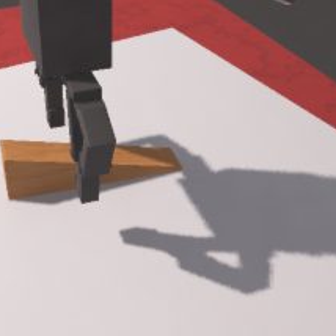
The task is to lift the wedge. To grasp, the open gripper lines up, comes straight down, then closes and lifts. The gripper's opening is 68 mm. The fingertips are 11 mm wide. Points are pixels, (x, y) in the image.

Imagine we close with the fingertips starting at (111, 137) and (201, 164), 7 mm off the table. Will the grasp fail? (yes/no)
yes
